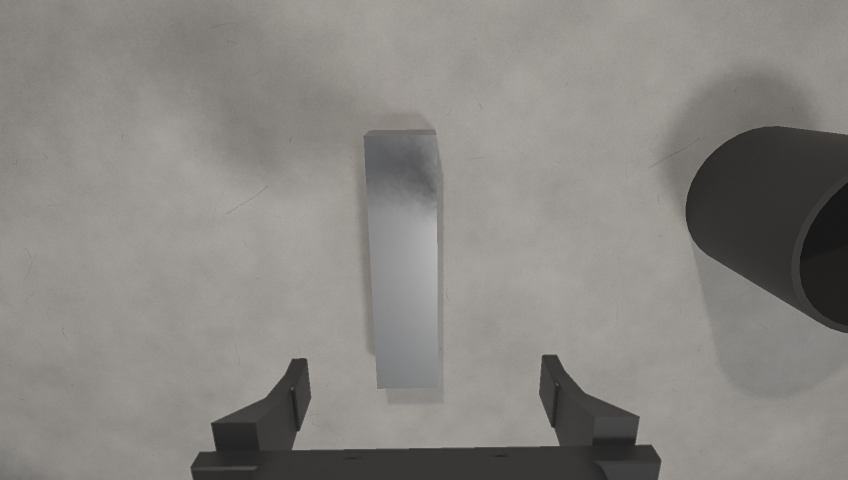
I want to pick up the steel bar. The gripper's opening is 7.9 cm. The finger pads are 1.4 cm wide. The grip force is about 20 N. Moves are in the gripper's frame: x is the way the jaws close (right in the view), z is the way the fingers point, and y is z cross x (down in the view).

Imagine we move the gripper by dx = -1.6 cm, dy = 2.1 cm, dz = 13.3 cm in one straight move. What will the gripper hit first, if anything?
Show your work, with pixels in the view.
Path of the gripper's tip: (424, 376) to (397, 279)
Height above the table: 13.9 cm to 0.6 cm
Nothing is in the way.
Answer: Nothing

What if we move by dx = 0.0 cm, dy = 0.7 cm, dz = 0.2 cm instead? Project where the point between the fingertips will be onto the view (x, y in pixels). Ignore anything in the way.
(425, 390)
